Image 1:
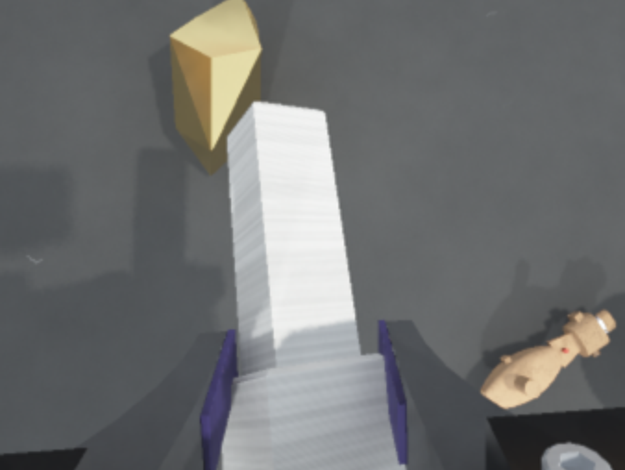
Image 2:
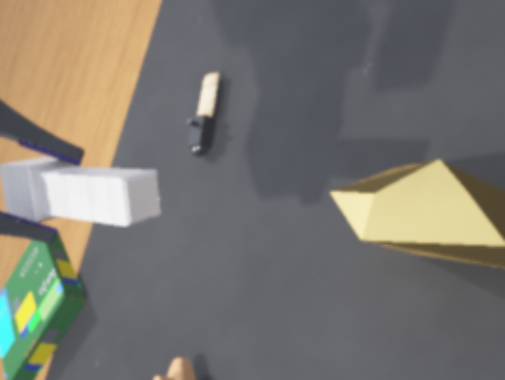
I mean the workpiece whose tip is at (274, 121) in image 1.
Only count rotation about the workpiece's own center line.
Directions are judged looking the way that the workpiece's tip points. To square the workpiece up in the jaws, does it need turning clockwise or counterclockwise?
Counterclockwise
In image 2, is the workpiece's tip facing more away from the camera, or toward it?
Toward
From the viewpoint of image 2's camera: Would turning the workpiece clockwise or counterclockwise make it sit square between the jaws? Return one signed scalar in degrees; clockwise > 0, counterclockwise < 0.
28
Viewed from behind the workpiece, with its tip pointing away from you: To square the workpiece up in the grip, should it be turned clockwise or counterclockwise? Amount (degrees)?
Counterclockwise, 28 degrees
